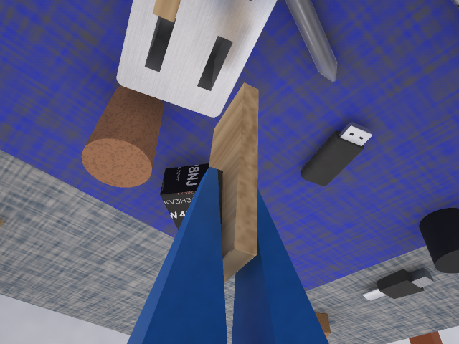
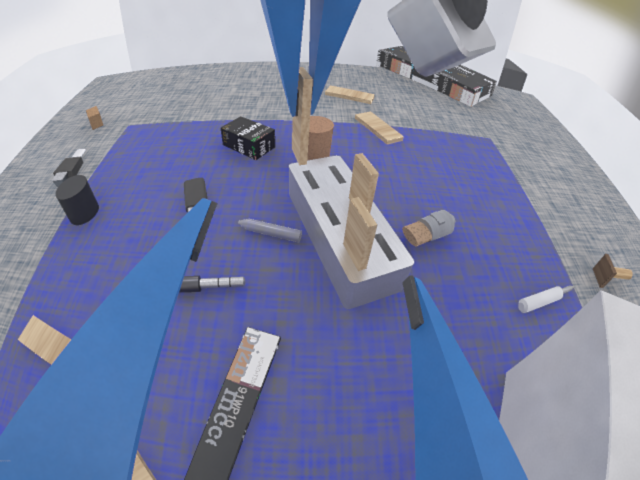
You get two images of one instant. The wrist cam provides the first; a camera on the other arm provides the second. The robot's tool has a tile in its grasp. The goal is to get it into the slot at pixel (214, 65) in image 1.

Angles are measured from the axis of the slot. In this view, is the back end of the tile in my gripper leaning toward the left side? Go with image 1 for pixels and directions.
Yes
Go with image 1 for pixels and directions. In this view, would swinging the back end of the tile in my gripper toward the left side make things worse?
Yes
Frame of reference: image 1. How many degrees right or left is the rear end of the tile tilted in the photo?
2° left.
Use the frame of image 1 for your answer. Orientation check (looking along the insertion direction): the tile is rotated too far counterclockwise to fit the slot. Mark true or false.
False
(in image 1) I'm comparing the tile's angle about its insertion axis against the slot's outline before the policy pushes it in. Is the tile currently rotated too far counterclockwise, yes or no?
No.
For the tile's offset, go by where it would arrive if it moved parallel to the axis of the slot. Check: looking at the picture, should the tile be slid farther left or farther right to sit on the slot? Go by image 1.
Farther left
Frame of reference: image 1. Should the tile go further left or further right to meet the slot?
left
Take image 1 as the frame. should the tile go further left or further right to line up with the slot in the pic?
further left
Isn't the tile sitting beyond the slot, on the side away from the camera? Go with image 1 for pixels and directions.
Yes
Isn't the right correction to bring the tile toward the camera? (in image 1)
Yes
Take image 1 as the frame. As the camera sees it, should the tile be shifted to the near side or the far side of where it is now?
the near side
